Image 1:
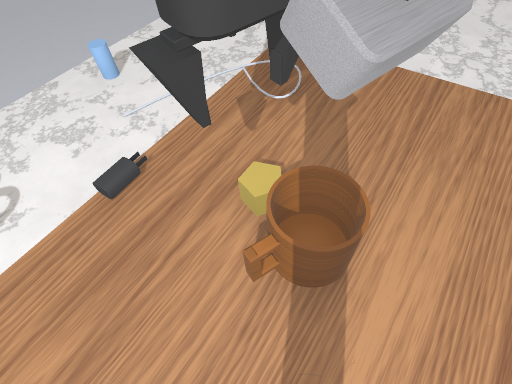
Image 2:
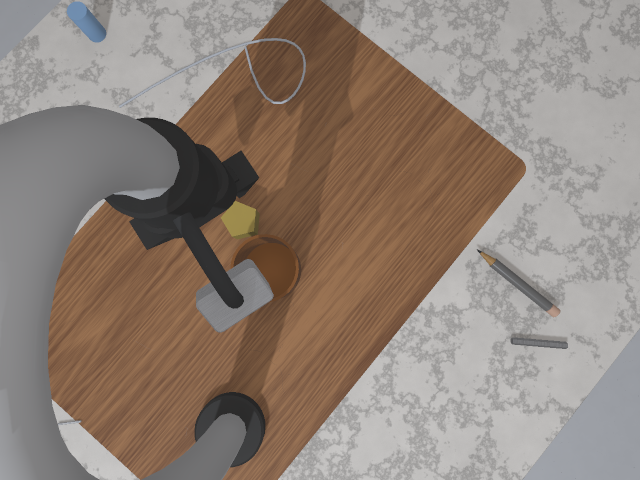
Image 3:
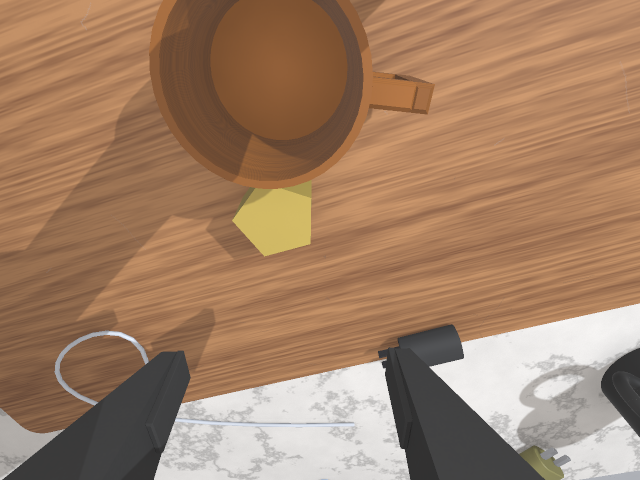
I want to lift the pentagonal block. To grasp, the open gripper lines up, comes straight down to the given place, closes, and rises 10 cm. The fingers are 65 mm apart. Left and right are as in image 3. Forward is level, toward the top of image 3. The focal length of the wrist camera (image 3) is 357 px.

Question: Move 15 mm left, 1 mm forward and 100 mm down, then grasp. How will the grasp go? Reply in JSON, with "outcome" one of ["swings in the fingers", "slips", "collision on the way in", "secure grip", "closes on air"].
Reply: {"outcome": "closes on air"}
